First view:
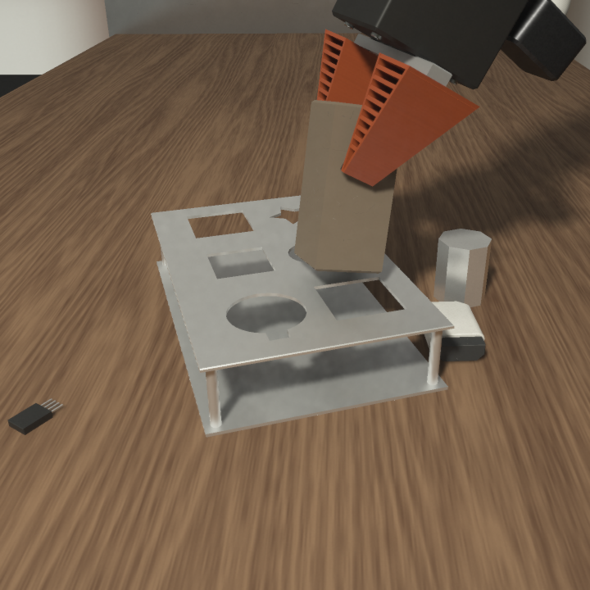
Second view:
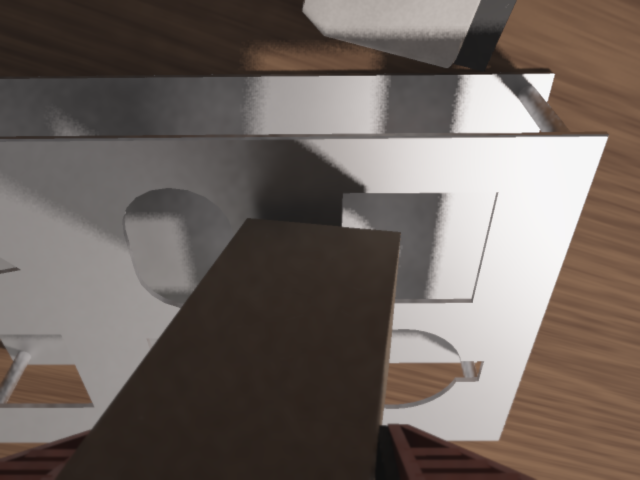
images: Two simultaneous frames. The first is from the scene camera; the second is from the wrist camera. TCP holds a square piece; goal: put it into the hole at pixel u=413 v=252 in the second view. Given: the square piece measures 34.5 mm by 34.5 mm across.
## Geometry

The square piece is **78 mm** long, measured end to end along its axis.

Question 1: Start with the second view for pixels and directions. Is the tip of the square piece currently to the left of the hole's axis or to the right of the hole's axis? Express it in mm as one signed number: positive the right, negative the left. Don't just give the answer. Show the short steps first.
Tip at (322, 287), hole at (413, 252)
Gap along the axis ≈ 8.1 mm
Pushed straight in, it lands at (322, 265)
Its miss has a component of 91.6 px to the left
Scale that way ≈ 4.06 px/mm
Offset = 91.6 / 4.06 = 22.6 mm
Answer: -22.6

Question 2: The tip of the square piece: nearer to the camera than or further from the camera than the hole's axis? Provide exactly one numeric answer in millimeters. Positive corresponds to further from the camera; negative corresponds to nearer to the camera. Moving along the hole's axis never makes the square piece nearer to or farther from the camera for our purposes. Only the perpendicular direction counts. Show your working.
The second view: tip at (322, 287), hole at (413, 252)
The first view: tip at (336, 264), hole at (359, 297)
Let g be the gap along the axis, d the offset away from the second view's camera, and s the offset to the right in the second view
s ≈ -22.5 mm
In the second view it looks 3.9 mm out along the axis: 0.65 g + 0.75 d + 0.1 s = 3.9
In the first view it looks 16.3 mm out along the axis: 0.88 g - 0.23 d - 0.42 s = 16.3
Solving: g = 8.1 mm, d = 1.2 mm
Answer: +1.2

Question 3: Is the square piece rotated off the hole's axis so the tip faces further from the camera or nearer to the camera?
further

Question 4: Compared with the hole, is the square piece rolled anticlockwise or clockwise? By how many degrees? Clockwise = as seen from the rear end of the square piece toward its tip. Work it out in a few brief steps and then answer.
Across its tip, its midline runs from (257, 280) to (390, 295)
Matched to the hole, that would run from (257, 280) to (390, 295)
So it's rolled about 0°
Answer: 0°

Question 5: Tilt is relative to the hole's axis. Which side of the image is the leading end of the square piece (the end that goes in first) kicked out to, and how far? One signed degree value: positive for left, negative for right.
-9°

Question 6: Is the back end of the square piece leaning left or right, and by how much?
Left, 9°

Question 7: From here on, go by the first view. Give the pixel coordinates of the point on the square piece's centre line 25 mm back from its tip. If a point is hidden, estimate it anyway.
(342, 215)

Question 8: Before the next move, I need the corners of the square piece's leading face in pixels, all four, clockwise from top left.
(296, 255), (354, 258), (378, 273), (316, 271)

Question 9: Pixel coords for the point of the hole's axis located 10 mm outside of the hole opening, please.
(359, 279)

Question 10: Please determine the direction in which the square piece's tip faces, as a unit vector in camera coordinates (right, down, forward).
[-0.11, 0.96, 0.26]

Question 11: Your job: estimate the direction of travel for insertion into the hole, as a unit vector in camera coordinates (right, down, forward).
[0.01, 0.88, 0.48]

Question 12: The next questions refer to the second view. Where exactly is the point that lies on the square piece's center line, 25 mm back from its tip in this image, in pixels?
(298, 355)

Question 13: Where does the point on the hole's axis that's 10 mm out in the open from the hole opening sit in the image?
(419, 280)

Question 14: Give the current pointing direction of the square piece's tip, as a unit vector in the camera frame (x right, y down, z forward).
[0.19, -0.45, 0.87]

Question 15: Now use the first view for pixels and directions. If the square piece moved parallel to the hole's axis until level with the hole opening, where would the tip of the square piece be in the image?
(336, 278)

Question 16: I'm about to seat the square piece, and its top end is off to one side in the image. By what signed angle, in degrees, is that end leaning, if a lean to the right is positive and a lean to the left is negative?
6°

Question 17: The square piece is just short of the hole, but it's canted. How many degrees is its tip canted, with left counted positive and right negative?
+6°

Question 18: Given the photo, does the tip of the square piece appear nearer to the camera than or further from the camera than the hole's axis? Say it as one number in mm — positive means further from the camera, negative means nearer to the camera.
+19.4

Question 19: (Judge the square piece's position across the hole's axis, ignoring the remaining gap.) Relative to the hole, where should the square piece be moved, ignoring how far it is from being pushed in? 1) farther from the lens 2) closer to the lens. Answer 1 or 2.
2
